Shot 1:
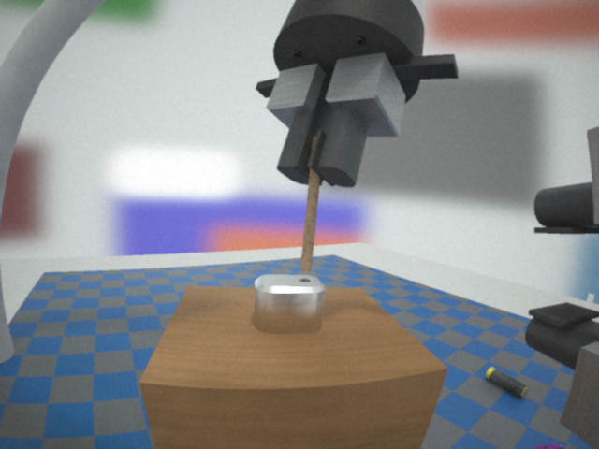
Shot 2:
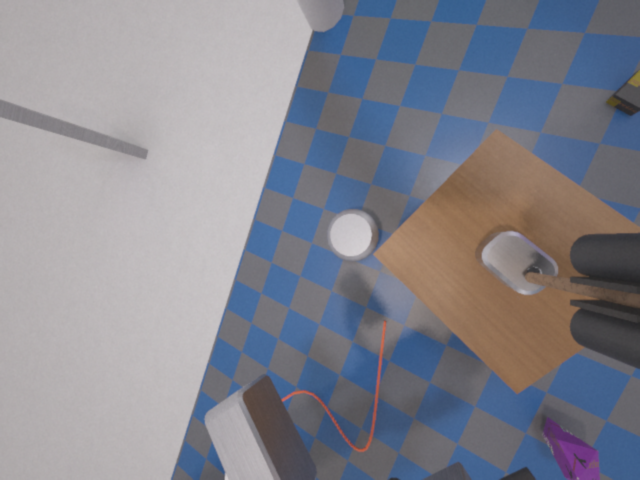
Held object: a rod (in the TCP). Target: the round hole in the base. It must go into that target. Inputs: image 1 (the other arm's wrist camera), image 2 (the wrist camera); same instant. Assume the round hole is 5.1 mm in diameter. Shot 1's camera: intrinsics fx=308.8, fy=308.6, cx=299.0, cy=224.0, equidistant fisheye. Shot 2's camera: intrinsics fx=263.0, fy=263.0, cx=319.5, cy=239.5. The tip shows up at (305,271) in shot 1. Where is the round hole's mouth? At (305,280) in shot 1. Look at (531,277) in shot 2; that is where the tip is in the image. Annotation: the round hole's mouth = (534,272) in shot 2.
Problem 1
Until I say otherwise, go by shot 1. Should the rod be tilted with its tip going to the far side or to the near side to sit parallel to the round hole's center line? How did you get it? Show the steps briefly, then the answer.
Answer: If it were straight, the rod would be seen about 74° from end-on
It's seen about 81° from end-on
Its rear end leans 81 - 74 = 7° to the far side, so its tip points to the near side
Answer: Far side
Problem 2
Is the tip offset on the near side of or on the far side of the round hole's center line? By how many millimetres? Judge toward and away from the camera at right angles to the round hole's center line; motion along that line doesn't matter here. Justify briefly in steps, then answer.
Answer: Shot 1: tip at (305,271), round hole at (305,280)
Shot 2: tip at (531,277), round hole at (534,272)
Let g be the gap along the axis, d the offset away from shot 1's camera, and s the offset to the right in shot 1
s ≈ -0.1 mm
In shot 1 it looks 3.8 mm out along the axis: 0.95 g + 0.3 d = 3.8
In shot 2 it looks 2.5 mm across the axis (down is positive): -0.79 d + 0.62 s = 2.5
Solving: g = 5.0 mm, d = -3.2 mm
Answer: Near side, 3.2 mm
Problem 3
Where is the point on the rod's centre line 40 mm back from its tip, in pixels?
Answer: (314,176)
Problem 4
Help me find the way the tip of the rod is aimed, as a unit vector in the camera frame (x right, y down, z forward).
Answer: [-0.10, 1.00, 0.01]
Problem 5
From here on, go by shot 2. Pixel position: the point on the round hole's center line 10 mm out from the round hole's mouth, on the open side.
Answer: (543,275)
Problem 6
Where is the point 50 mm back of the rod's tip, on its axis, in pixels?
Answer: (631,297)
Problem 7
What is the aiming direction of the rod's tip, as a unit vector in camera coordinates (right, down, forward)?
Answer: [0.25, 0.04, 0.97]
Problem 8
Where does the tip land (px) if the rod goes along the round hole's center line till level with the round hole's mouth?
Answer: (526,276)
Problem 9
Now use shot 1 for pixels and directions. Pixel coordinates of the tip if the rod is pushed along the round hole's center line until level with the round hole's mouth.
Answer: (304,282)
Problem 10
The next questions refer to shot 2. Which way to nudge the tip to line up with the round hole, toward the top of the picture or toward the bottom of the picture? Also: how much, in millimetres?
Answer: Up, 2.5 mm
